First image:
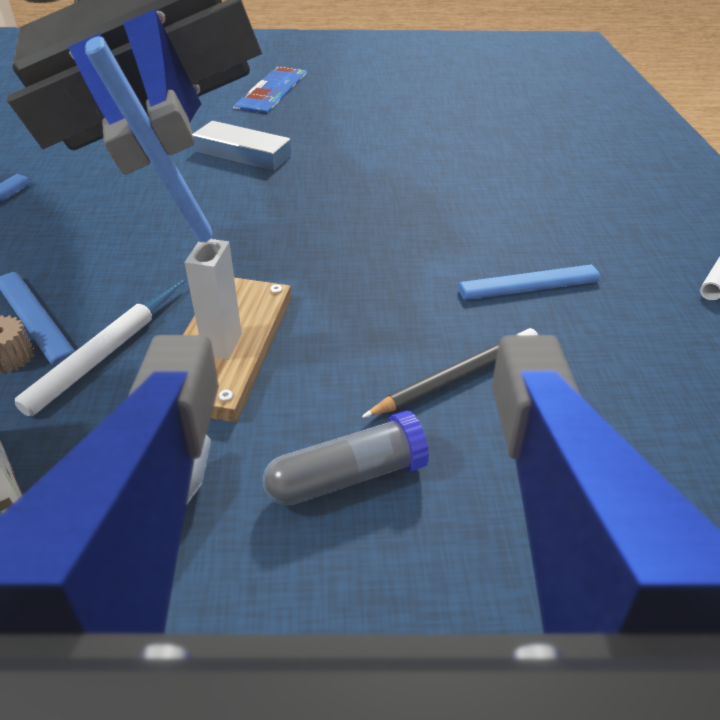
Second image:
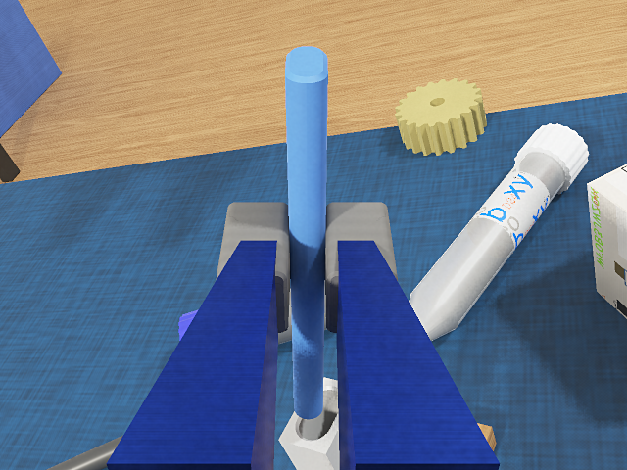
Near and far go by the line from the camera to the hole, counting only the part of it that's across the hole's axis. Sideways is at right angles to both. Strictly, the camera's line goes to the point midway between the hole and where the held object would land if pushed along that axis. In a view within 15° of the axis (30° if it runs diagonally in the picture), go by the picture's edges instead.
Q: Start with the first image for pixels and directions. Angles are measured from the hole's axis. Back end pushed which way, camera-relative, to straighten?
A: Away from the camera.

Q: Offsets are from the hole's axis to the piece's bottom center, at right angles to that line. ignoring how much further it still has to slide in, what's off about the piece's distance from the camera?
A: it's too far

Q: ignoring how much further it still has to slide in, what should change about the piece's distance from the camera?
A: make it closer

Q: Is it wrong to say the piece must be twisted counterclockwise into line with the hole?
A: Yes

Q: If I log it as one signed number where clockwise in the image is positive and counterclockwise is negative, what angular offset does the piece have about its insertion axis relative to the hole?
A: -28°

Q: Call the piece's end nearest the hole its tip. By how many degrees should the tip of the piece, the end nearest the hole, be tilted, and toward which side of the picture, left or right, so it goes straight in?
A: 18° to the left

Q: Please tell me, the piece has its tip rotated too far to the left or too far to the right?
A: Too far to the right.

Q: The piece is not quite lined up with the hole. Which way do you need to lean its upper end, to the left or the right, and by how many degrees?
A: To the right, 18°
